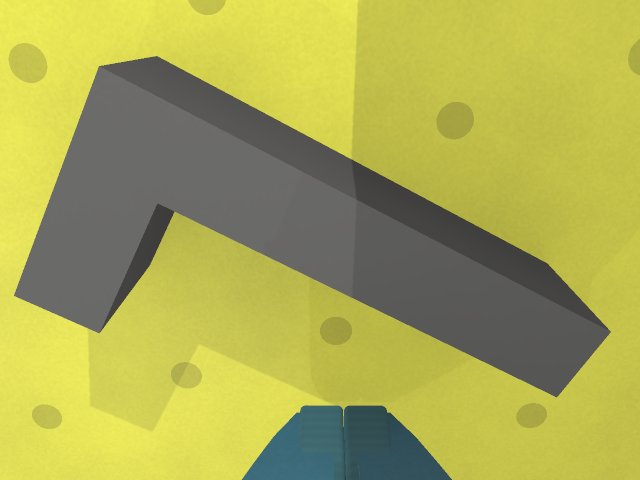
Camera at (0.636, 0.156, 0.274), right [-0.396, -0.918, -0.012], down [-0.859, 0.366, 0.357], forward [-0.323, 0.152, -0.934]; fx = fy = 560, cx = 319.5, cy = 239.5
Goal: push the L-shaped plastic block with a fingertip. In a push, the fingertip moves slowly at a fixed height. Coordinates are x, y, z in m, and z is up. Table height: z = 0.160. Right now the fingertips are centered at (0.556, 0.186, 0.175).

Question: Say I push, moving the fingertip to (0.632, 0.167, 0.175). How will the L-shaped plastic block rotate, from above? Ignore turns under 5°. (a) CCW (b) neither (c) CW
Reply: a

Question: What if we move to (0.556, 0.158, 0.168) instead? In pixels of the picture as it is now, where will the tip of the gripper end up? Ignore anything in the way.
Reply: (459, 379)

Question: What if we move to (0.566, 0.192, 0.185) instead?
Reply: (299, 447)

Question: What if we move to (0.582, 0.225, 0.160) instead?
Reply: (152, 368)
